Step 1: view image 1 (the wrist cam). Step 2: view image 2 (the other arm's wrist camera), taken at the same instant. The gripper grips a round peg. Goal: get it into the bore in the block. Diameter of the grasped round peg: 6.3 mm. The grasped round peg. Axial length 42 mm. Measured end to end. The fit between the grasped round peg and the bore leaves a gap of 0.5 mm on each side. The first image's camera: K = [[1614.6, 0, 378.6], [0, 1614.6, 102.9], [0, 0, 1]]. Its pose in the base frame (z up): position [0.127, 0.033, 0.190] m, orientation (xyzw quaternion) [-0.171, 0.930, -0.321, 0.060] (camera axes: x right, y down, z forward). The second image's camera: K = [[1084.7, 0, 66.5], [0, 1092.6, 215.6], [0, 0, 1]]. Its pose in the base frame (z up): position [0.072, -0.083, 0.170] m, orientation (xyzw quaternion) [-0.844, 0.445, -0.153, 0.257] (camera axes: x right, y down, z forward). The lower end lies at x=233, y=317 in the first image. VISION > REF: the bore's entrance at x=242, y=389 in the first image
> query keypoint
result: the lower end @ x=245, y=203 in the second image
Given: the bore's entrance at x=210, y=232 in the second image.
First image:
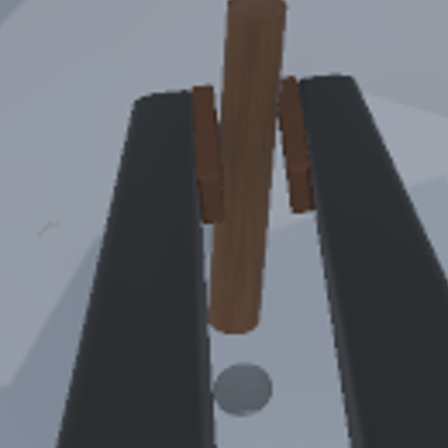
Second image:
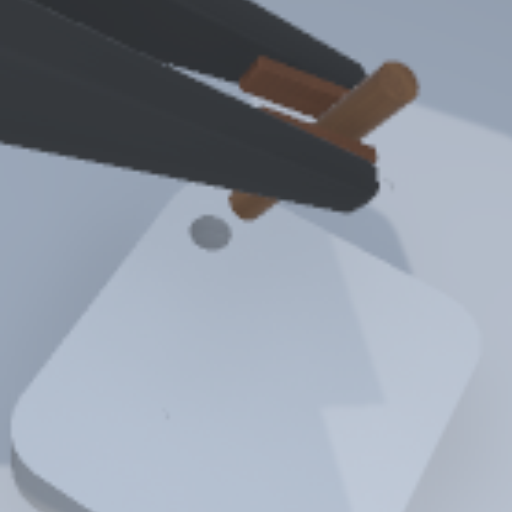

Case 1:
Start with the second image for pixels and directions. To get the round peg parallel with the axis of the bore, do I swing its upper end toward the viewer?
no
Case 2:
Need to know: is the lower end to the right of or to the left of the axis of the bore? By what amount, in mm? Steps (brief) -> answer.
Lower end at x=245, y=203, bore at x=210, y=232
Gap along the axis ≈ 9.3 mm
Pushed straight in, it lands at x=236, y=234
Its miss has a component of 25.9 px to the right
Scale that way ≈ 5.82 px/mm
Offset = 25.9 / 5.82 = 4.5 mm
Answer: right, 4.5 mm
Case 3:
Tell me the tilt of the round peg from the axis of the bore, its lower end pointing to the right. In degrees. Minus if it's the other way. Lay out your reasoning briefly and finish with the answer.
Lower end at x=245, y=203
30 mm back along its center line: x=348, y=121
If it were straight, that would be at x=280, y=81
The difference has a component of 76.2 px to the right
At about 7.1 px/mm, that's 76.2 / 7.1 = 10.7 mm
Its upper end leans asin(10.7 / 30) = 21° that way, so its lower end points to the left
Answer: -21
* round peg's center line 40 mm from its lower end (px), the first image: x=255, y=21
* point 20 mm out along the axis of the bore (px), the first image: x=230, y=303
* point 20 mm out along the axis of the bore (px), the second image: x=228, y=161
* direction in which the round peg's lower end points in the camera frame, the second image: [-0.35, 0.37, 0.86]
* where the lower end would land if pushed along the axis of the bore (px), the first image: x=239, y=356
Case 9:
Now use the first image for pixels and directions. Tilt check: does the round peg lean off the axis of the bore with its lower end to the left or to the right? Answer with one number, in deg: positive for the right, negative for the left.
-10
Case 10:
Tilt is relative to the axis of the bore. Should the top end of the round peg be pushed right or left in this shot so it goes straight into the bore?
Left.
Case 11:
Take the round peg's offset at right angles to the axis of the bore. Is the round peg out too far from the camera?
Yes
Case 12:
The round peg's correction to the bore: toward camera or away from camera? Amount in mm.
Toward camera, 4.6 mm.
